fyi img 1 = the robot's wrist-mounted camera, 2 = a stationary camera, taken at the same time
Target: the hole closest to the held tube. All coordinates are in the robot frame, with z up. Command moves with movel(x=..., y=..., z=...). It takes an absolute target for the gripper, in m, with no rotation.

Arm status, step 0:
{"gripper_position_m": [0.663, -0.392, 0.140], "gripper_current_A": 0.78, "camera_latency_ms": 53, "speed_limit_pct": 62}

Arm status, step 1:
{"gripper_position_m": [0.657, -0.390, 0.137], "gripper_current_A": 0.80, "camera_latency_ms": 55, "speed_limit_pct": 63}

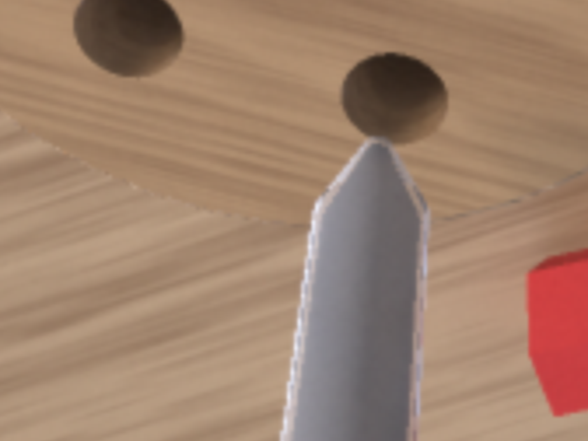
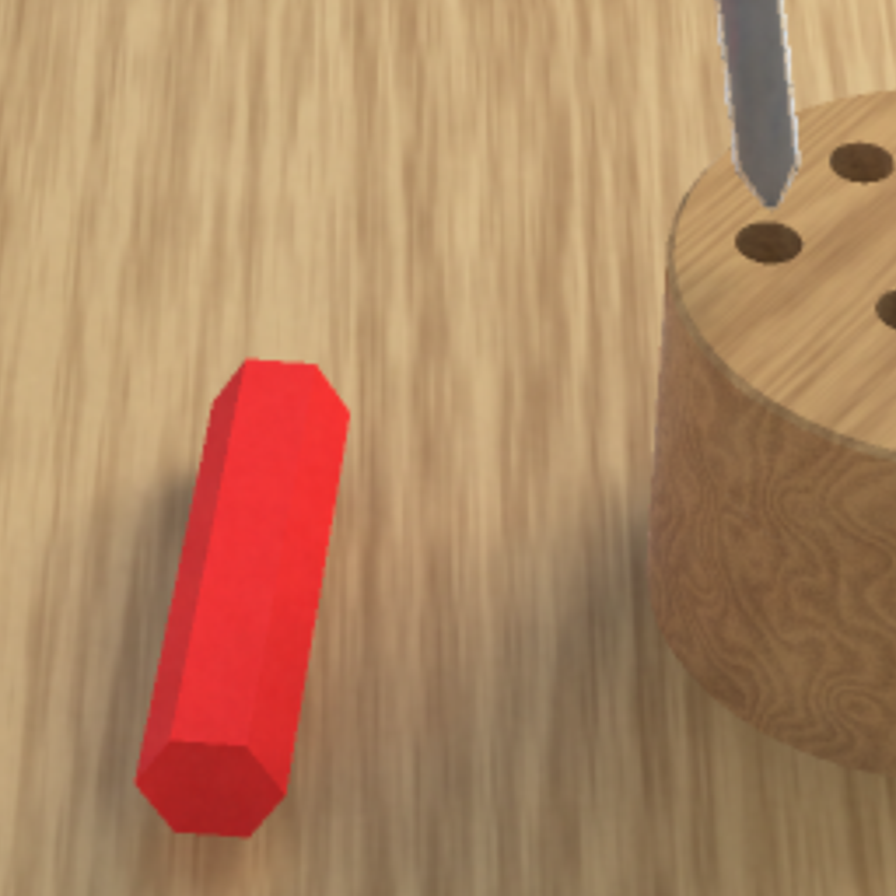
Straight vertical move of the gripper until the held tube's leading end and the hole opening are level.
movel(x=0.657, y=-0.390, z=0.130)
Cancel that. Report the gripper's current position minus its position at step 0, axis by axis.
[-0.006, 0.002, -0.003]
